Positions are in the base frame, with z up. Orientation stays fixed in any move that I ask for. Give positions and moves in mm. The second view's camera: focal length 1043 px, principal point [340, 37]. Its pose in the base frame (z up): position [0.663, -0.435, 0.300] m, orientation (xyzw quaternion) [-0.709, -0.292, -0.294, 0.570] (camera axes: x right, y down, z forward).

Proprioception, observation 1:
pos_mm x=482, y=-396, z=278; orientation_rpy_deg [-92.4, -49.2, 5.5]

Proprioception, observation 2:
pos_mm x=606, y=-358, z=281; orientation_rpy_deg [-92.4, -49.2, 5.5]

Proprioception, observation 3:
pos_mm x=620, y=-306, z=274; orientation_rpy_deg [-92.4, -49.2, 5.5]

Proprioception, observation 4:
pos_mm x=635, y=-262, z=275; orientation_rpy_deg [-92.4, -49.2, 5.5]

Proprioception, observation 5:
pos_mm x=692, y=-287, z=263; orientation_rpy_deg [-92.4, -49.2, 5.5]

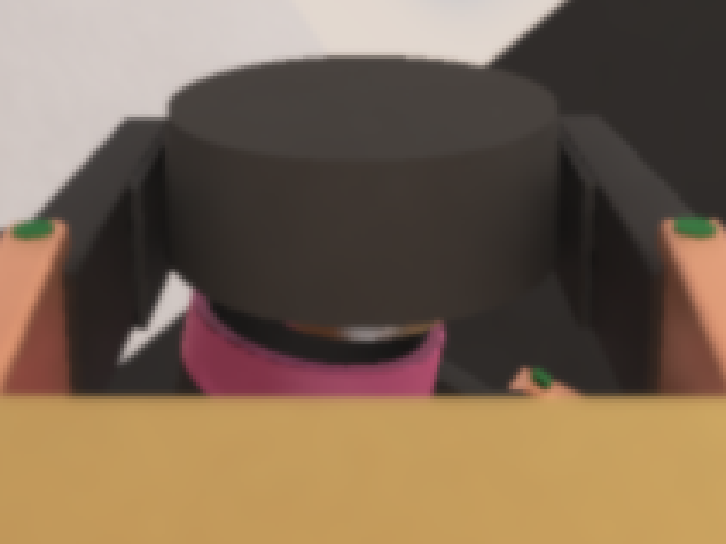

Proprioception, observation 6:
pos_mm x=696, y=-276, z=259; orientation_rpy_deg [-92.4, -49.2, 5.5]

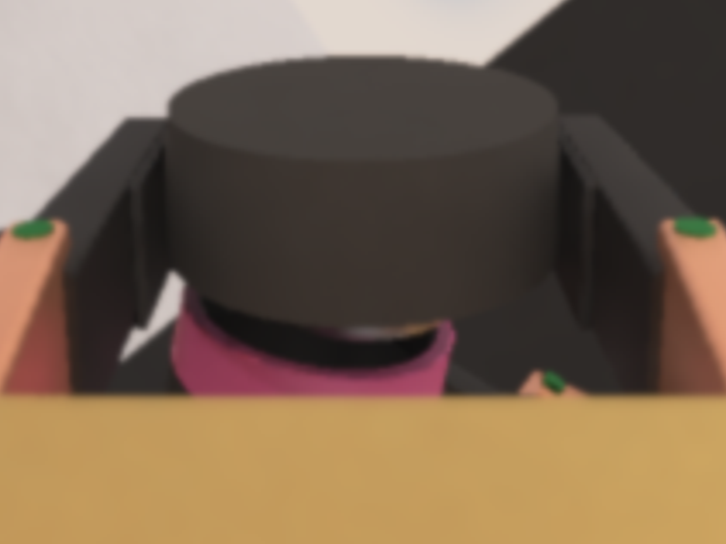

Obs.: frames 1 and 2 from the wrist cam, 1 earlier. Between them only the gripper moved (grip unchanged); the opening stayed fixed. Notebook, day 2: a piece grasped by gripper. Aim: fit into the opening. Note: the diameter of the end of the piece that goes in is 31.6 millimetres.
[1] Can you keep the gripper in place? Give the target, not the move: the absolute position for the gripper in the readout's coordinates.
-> x=696, y=-276, z=259

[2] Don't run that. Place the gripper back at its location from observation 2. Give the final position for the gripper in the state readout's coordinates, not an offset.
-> x=606, y=-358, z=281

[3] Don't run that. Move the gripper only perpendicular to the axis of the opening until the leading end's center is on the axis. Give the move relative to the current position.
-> x=-5, y=2, z=-4
